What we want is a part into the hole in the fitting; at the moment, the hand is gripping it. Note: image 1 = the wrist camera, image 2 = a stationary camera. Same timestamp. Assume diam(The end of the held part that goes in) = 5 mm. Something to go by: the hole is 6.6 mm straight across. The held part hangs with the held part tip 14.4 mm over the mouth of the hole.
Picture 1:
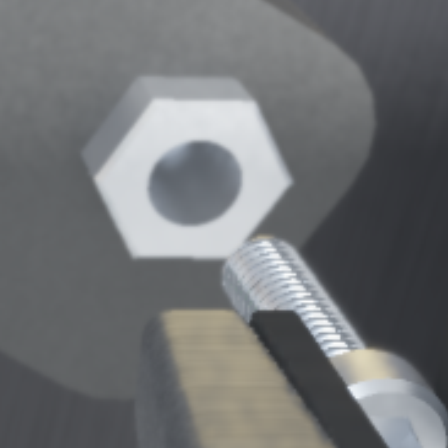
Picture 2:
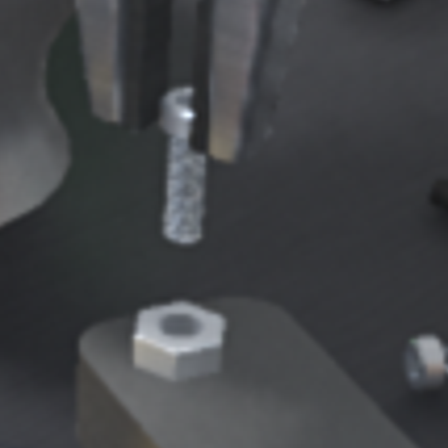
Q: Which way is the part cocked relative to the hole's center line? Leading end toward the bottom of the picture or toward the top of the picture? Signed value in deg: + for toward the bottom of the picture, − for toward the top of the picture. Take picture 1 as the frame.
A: 0

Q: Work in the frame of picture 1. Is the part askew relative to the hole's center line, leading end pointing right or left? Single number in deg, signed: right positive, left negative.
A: 0

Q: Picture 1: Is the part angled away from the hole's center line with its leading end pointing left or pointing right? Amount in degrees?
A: 0°

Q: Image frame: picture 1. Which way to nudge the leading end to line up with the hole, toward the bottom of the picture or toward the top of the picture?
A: Down

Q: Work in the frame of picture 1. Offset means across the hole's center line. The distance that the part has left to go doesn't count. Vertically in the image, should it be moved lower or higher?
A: Lower
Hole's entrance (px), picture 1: [194, 183]
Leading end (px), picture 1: [260, 271]
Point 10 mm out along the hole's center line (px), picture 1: [238, 249]
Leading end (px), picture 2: [182, 234]
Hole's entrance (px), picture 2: [179, 325]
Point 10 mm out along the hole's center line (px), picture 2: [183, 260]
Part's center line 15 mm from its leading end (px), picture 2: [188, 132]
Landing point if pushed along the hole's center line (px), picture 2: [177, 327]
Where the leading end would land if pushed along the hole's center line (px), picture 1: [195, 173]
